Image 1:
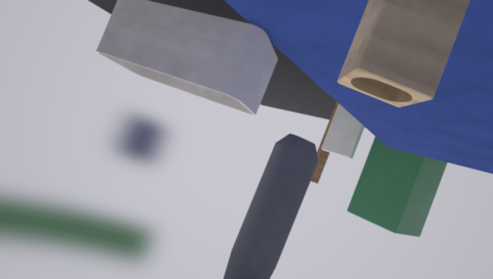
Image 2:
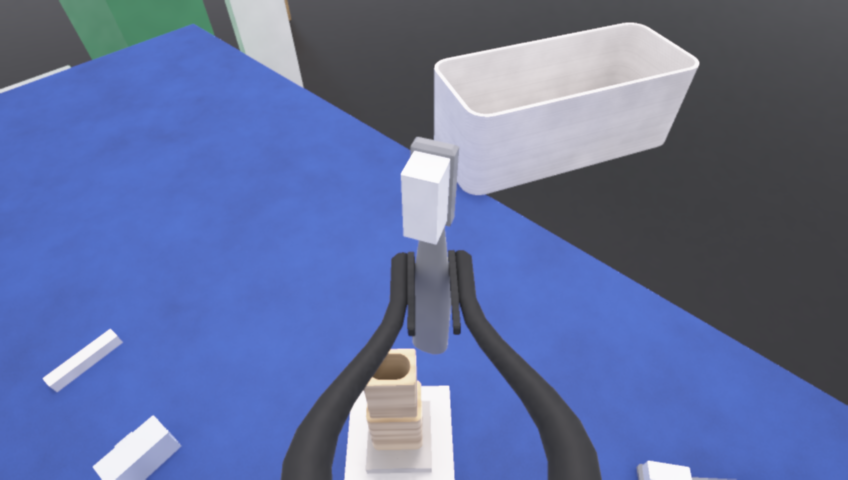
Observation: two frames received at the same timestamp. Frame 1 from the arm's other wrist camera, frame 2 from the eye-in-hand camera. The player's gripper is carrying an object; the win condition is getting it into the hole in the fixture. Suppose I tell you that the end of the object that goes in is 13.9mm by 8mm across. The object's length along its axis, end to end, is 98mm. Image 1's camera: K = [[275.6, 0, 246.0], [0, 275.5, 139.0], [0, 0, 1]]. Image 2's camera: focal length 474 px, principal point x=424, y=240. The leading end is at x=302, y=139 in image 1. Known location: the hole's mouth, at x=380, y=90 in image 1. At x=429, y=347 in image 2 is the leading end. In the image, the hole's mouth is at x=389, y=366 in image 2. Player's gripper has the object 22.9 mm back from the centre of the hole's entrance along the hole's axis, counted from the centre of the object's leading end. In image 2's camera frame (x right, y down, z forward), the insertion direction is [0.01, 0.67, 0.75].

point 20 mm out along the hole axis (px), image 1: x=356, y=151
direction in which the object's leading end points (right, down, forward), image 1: [0.38, -0.92, 0.03]
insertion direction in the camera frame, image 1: [0.37, -0.93, 0.03]
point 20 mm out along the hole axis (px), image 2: x=386, y=343
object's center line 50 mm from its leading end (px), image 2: x=431, y=268
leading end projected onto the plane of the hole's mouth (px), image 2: x=429, y=374
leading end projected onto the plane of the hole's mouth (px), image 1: x=331, y=64

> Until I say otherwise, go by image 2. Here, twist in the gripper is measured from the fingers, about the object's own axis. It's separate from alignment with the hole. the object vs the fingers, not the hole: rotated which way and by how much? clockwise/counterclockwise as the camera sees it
clockwise, 20°

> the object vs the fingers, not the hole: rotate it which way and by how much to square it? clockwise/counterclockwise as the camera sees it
counterclockwise, 20°

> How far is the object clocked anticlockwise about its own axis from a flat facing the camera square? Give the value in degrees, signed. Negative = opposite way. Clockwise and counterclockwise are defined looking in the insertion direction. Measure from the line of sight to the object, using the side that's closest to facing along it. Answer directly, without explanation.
-17

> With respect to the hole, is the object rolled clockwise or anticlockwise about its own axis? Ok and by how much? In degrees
clockwise, 20°

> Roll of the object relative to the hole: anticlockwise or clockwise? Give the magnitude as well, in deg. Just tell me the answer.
clockwise, 20°

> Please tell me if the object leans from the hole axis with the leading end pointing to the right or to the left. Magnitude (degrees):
left, 1°

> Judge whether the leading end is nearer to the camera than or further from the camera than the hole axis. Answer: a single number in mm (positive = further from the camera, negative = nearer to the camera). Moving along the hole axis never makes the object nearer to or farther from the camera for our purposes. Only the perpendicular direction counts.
-5

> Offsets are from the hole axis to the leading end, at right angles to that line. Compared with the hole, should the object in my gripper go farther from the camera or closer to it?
It should go farther from the camera.
